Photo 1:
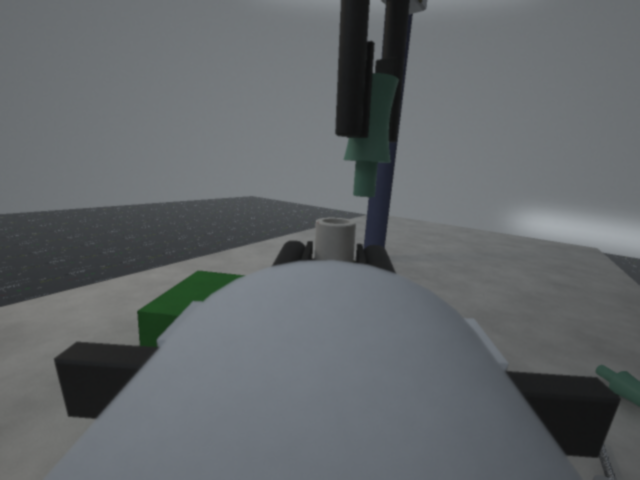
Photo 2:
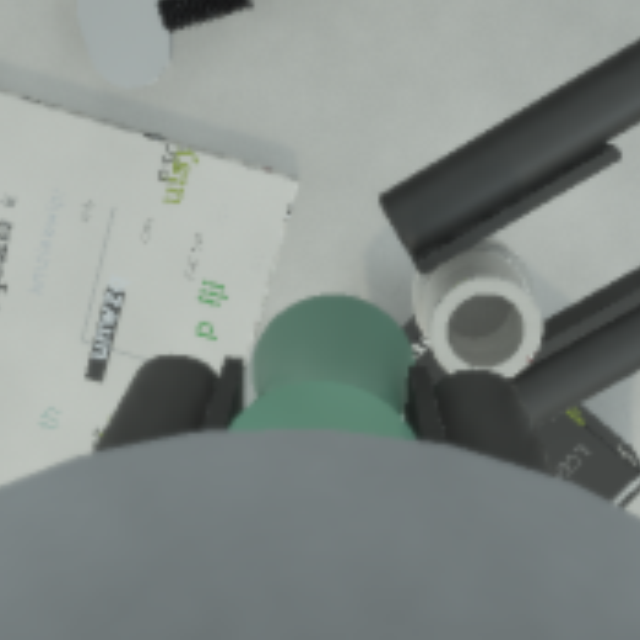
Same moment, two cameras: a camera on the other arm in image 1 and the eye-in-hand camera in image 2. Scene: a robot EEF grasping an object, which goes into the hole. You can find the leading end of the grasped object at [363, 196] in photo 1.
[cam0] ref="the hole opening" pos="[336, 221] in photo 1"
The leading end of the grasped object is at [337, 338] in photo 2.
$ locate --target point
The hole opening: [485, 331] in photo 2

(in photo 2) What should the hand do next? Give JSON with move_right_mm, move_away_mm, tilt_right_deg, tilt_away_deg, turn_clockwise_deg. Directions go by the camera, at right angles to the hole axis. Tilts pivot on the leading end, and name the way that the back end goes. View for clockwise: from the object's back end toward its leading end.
{"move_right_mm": 21.1, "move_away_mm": 5.0, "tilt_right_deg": 1, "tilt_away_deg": 0, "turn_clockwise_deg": 0}
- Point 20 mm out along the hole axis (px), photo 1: [338, 171]
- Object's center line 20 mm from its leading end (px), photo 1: [367, 151]
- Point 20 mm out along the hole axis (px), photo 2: [501, 374]
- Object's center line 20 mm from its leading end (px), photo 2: [332, 385]
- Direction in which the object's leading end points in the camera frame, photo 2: [0.09, -0.29, 0.95]
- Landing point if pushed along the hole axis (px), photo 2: [338, 321]
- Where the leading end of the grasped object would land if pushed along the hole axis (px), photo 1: [362, 215]
